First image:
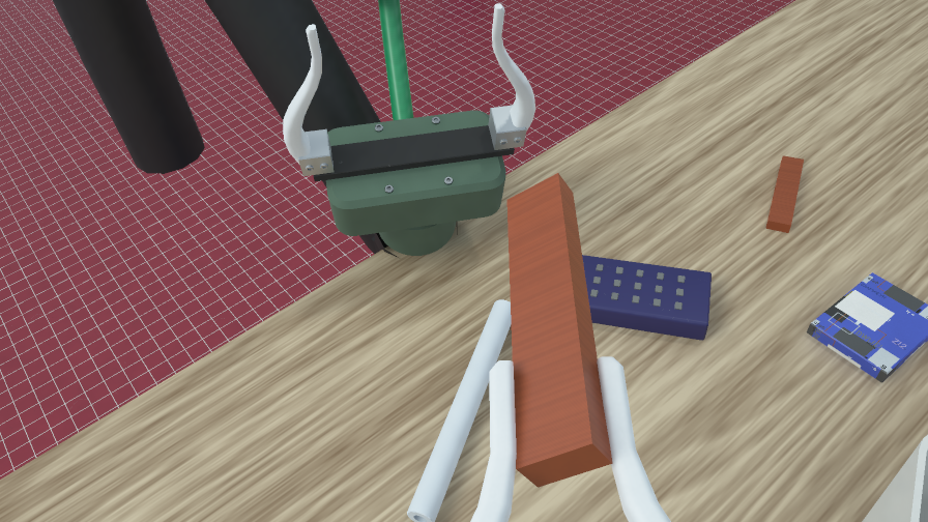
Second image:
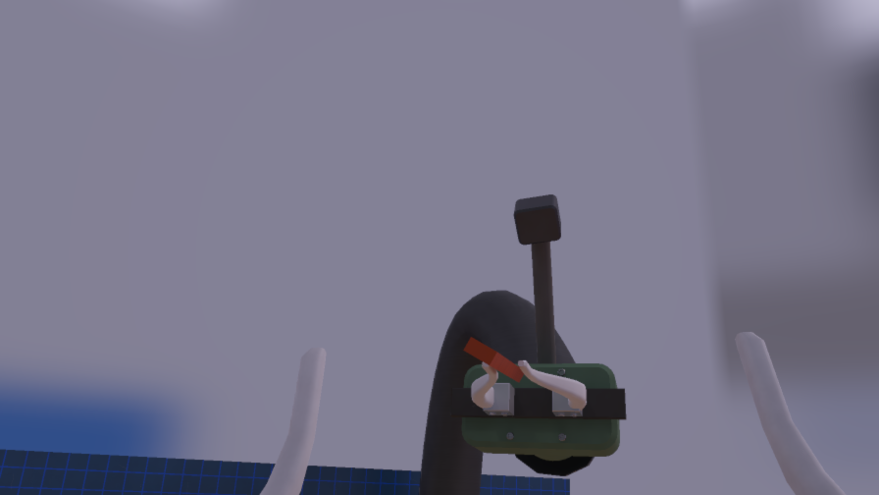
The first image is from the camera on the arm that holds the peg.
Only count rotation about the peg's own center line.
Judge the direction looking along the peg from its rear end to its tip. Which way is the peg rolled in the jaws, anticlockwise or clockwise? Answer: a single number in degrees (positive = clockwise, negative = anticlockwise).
-30

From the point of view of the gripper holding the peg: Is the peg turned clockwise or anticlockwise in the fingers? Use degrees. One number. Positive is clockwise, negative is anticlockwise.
-30

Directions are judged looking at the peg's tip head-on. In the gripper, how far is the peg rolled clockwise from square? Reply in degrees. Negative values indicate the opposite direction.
30

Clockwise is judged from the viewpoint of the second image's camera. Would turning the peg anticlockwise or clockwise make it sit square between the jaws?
anticlockwise

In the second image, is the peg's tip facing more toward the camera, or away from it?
toward
